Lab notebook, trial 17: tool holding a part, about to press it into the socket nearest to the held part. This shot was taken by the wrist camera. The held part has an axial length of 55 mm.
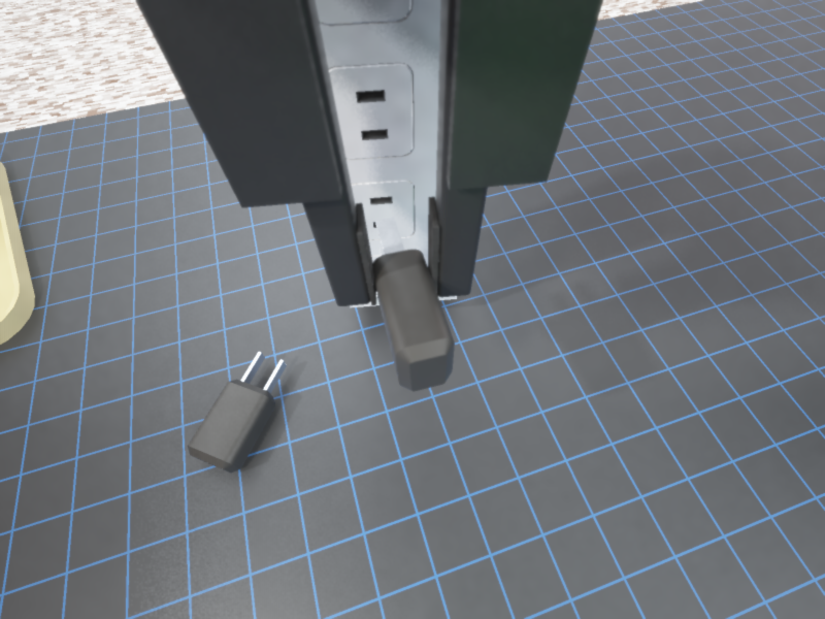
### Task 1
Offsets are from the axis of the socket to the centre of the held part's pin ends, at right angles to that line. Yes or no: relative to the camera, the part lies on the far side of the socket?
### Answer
No
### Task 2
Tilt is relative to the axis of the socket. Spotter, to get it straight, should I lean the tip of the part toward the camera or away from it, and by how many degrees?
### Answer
Toward the camera, 4°
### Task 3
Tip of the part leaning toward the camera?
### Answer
No
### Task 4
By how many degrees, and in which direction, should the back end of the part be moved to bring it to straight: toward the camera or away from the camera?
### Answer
4°, away from the camera
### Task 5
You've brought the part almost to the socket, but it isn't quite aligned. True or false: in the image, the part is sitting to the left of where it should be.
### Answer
False
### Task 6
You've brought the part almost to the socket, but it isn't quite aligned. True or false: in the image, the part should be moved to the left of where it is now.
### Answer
True
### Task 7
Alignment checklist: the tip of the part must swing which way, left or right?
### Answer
right
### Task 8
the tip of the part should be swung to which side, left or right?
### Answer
right
